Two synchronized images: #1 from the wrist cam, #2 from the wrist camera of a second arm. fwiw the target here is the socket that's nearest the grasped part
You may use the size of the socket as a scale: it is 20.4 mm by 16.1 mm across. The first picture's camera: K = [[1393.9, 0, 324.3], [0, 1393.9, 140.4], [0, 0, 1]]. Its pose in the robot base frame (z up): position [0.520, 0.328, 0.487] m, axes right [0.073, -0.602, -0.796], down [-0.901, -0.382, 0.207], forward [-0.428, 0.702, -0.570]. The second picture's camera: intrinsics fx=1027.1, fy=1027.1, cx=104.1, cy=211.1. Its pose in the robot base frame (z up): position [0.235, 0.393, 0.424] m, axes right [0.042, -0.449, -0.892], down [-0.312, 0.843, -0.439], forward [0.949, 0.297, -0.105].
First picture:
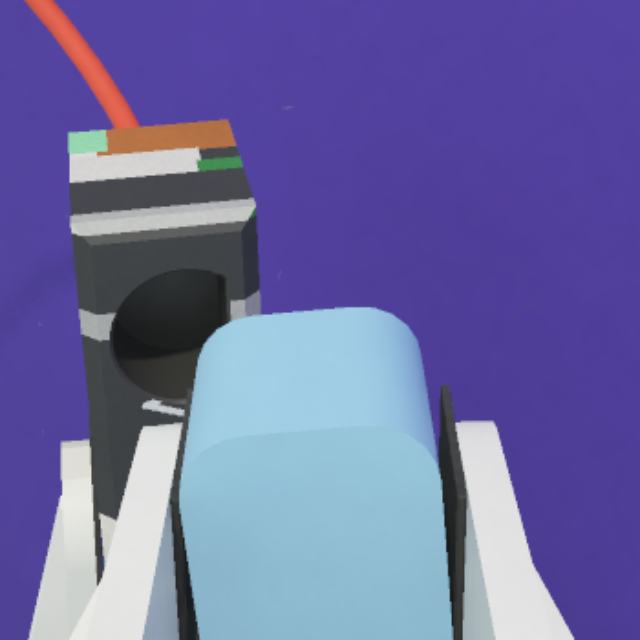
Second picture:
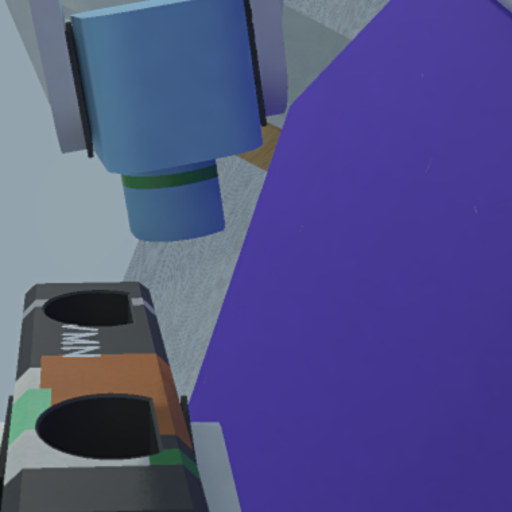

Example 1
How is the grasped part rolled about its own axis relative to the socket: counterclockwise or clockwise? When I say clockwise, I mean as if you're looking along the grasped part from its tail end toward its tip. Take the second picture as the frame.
counterclockwise
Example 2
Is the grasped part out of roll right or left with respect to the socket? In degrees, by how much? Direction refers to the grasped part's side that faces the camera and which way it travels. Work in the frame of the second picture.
right, 3.8°
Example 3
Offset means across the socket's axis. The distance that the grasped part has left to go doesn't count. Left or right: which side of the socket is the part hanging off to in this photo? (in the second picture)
right
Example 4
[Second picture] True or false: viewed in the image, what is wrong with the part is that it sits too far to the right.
True
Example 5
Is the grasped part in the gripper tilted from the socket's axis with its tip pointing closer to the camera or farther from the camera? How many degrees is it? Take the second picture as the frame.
closer, 0.3°
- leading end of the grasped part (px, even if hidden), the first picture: [317, 388]
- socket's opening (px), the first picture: [186, 337]
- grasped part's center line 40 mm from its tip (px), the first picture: [320, 586]
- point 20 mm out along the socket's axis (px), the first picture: [199, 415]
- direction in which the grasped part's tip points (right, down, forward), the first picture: [-0.01, -0.35, 0.94]
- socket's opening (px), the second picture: [99, 307]
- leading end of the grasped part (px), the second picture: [185, 226]
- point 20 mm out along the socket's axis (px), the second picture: [98, 202]
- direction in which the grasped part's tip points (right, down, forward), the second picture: [0.17, 0.96, 0.22]
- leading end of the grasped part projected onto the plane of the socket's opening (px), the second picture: [184, 307]
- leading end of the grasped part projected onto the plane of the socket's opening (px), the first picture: [298, 331]
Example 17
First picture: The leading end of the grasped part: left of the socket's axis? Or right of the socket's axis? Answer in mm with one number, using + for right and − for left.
15.5
